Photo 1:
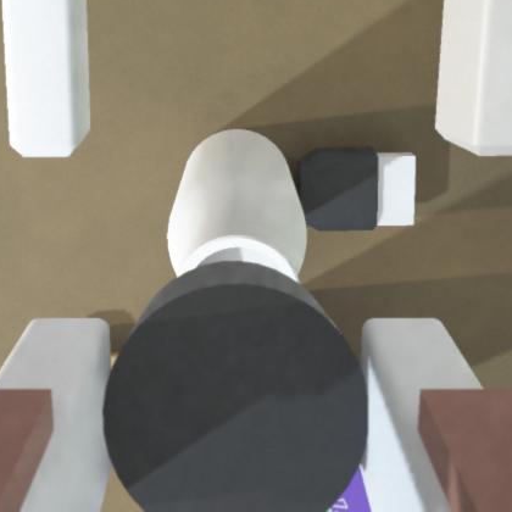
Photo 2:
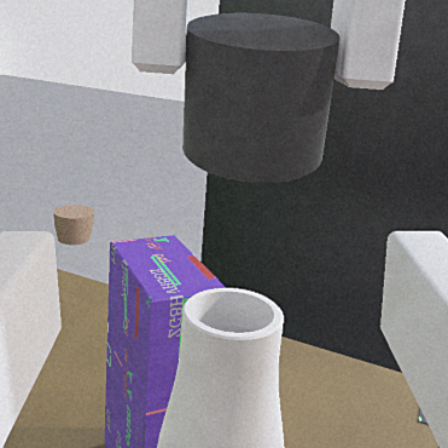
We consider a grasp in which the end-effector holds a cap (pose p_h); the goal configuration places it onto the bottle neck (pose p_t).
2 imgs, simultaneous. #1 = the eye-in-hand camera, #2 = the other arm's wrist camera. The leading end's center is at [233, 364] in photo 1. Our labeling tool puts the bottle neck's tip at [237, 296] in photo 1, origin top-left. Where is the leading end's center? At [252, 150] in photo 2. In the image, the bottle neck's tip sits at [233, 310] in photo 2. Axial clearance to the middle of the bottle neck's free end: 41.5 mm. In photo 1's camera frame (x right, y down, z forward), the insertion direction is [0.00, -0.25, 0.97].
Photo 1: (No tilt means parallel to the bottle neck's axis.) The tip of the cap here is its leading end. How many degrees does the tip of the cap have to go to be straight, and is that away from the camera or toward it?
11.2°, toward the camera

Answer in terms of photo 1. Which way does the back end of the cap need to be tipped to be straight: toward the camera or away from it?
The back end needs to be tipped away from the camera.

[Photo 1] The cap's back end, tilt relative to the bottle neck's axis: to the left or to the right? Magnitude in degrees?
1.0 degrees right

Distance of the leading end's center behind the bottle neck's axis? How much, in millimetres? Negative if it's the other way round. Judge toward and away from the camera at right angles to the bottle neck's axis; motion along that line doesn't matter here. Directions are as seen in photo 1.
-4.1

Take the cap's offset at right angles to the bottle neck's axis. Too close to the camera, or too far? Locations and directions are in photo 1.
Too close.
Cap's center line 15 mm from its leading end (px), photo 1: [234, 390]
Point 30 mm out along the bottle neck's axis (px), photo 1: [238, 358]
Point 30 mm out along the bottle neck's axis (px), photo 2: [243, 194]
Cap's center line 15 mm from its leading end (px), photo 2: [257, 85]
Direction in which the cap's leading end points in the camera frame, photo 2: [-0.06, 0.89, 0.44]
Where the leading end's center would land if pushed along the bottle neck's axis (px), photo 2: [236, 319]
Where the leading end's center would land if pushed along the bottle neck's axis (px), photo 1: [233, 277]
